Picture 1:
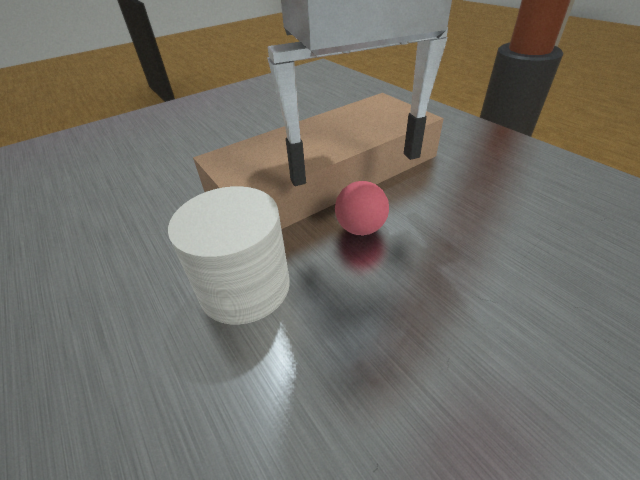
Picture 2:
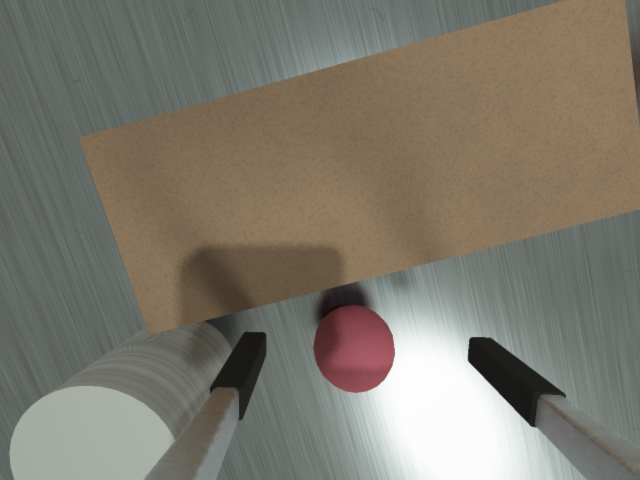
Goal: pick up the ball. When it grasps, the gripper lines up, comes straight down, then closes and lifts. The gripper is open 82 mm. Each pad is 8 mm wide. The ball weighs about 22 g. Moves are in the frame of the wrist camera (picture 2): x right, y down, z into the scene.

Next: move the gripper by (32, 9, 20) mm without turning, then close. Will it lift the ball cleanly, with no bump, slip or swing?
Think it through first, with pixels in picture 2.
Open fingertips: (340, 346) and (509, 350)
Their height above the table: 29 mm
Way in: a finger hits the ball at (340, 367).
Answer: No.
